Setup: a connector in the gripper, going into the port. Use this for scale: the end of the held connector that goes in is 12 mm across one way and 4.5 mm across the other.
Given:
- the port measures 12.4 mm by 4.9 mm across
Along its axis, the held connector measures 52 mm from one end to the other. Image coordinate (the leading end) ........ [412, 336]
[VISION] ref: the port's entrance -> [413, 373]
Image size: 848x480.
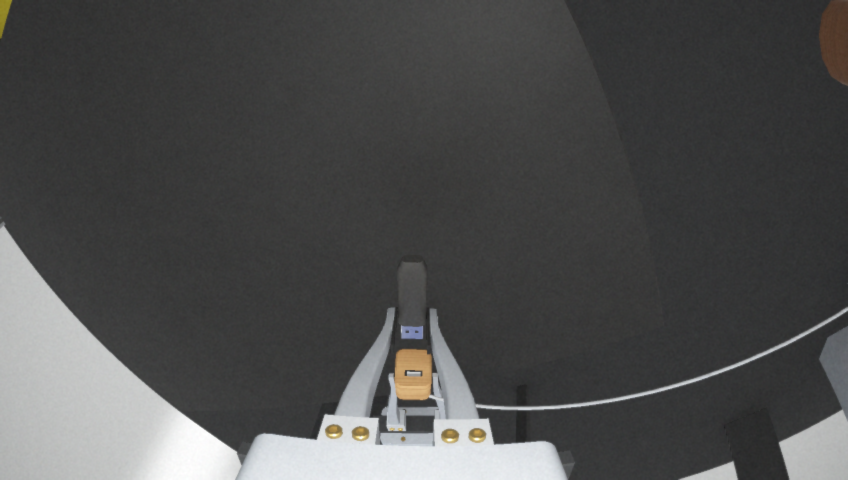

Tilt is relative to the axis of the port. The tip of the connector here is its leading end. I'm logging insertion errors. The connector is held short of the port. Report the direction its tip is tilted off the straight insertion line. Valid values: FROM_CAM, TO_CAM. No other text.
TO_CAM
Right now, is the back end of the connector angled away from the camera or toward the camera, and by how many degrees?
Away from the camera, 12 degrees
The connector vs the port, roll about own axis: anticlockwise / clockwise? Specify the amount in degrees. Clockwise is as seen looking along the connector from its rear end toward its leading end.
0°
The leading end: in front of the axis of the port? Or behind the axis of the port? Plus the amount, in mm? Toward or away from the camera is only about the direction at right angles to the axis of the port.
in front, 8 mm
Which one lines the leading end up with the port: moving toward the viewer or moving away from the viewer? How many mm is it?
away, 8 mm
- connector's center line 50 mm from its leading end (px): [412, 262]
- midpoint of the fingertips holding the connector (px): [412, 310]
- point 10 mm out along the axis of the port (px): [413, 366]
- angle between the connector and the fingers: 75°
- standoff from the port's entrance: 62 mm
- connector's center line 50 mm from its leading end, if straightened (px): [412, 277]
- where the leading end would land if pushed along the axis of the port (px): [412, 383]
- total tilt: 12°
